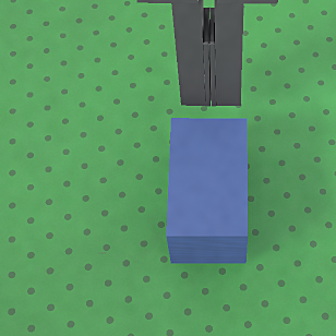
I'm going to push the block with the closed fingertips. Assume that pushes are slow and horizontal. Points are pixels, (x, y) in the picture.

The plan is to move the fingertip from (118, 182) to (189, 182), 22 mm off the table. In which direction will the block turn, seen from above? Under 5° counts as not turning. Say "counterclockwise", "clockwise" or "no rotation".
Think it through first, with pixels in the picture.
In the picture, it goes mostly right.
The center of mass is at (208, 191). Projected to the push's height, it's at (208, 182).
The push's line passes through the center of mass.
Pushing right, through the center of mass, slides it with almost no turn.
Answer: no rotation
